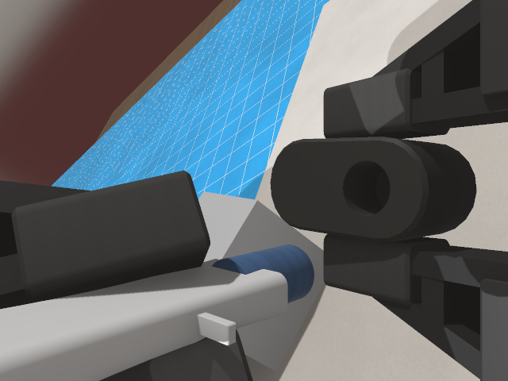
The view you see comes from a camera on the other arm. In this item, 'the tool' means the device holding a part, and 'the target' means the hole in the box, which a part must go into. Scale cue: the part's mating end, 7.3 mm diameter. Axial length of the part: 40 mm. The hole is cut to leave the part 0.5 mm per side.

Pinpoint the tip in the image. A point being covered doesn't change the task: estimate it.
(292, 271)
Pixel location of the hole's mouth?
(365, 188)
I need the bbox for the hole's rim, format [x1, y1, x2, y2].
[343, 160, 390, 215]
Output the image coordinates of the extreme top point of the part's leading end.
(289, 244)
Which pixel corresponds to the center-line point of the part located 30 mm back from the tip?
(77, 335)
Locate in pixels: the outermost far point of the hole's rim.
(343, 192)
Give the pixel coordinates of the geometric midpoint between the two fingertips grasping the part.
(217, 292)
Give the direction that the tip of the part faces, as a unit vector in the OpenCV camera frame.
[0.67, -0.05, 0.74]
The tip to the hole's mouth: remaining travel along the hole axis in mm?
13.6 mm
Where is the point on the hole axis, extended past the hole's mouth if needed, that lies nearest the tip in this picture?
(304, 189)
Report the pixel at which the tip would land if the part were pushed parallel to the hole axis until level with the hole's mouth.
(353, 259)
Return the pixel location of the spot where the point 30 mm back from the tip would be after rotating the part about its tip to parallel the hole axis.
(64, 314)
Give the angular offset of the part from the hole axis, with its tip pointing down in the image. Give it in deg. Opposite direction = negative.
-3
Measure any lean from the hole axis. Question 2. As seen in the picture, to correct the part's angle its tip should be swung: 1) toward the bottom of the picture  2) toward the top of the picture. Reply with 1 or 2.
1
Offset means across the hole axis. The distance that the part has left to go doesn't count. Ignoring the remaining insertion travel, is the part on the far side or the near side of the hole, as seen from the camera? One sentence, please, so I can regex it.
It is on the far side.
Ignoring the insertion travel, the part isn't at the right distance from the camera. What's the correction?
Bring it closer to the camera.
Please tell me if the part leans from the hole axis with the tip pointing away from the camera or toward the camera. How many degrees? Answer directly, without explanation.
Away, 5 deg
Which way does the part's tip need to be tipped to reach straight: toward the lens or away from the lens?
Toward the lens, by 5°.
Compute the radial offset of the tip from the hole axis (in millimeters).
11.1 mm
